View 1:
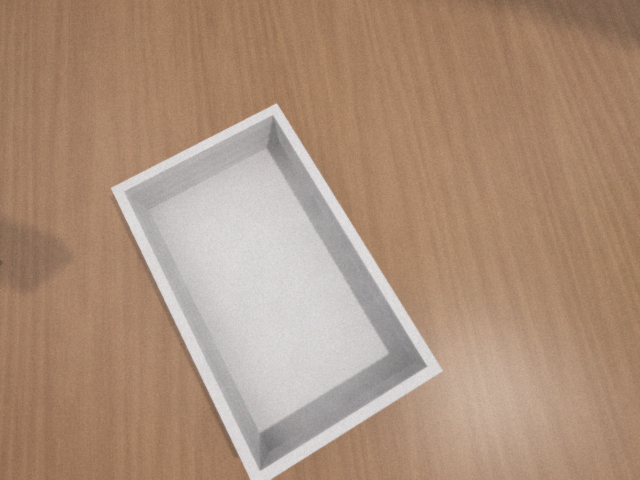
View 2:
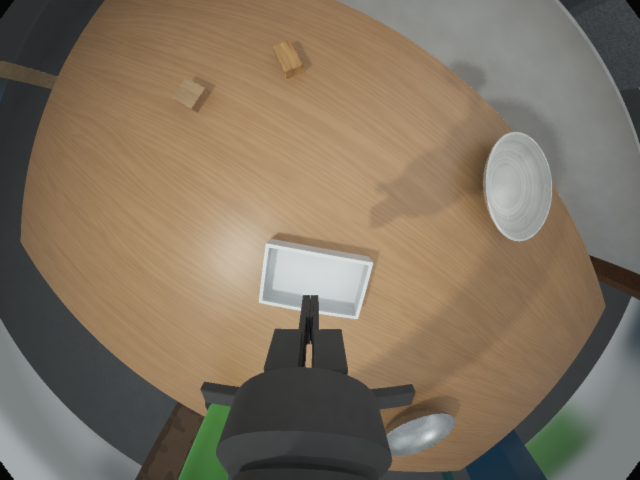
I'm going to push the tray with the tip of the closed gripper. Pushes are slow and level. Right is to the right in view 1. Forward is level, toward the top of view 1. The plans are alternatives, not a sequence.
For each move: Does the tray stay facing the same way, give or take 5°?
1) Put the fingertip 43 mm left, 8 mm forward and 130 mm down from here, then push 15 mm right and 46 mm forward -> No.
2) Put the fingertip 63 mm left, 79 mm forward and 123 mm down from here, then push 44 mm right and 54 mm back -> No.
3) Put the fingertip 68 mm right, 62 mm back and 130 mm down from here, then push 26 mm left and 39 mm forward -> Yes.
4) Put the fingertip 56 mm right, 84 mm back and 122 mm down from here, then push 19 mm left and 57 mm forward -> Yes.
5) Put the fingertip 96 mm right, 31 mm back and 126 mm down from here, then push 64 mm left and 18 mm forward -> No.
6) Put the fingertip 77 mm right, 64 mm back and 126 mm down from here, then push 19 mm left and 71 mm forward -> No.
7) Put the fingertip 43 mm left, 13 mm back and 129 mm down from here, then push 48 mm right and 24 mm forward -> Yes.
